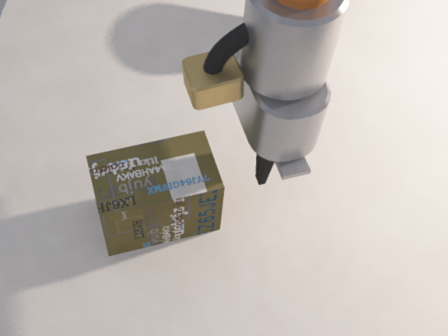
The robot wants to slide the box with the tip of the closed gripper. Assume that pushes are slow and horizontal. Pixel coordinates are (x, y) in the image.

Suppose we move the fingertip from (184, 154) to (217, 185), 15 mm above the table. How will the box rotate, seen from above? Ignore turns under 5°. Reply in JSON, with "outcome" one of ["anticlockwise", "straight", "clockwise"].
{"outcome": "clockwise"}
